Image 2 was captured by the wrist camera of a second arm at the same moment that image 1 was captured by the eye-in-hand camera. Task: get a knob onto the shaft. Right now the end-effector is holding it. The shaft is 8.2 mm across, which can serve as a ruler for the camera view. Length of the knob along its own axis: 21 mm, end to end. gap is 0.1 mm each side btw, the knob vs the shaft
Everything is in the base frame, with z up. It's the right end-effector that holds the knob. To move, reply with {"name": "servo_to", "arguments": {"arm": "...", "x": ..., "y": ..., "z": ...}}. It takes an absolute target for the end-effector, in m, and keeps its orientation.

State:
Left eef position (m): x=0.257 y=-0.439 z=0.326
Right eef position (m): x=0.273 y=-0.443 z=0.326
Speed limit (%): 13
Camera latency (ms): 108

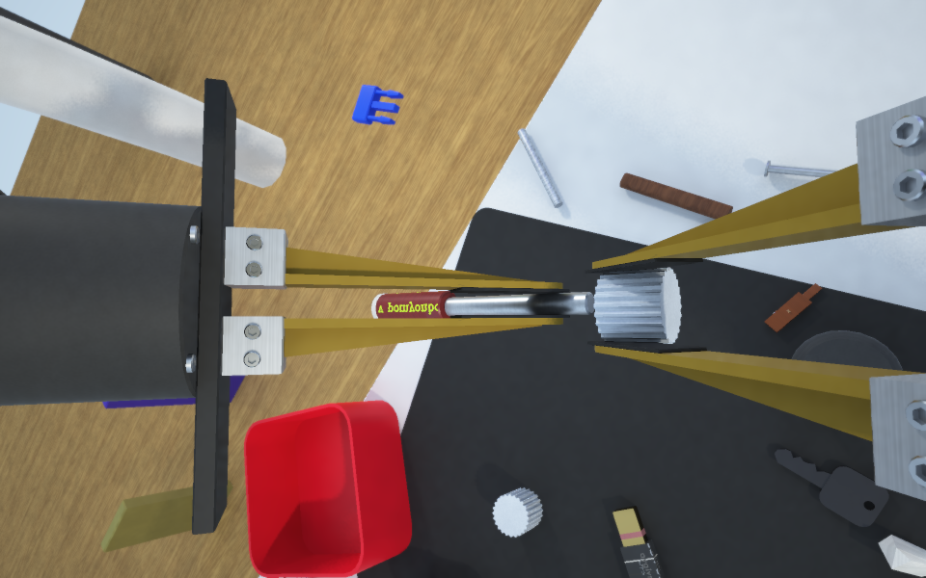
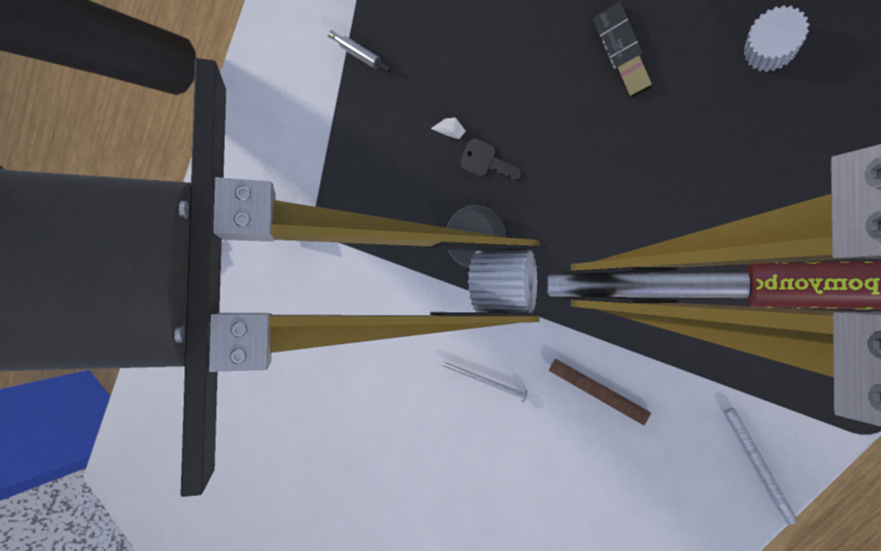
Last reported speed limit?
13%

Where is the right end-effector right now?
x=0.273 y=-0.443 z=0.326
